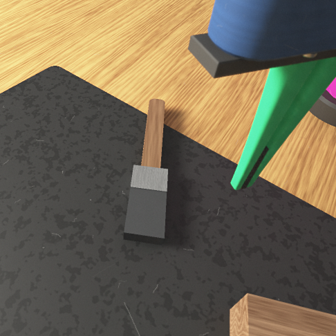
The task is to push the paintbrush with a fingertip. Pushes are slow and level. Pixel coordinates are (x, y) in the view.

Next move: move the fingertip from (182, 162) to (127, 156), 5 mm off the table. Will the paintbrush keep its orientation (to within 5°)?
No
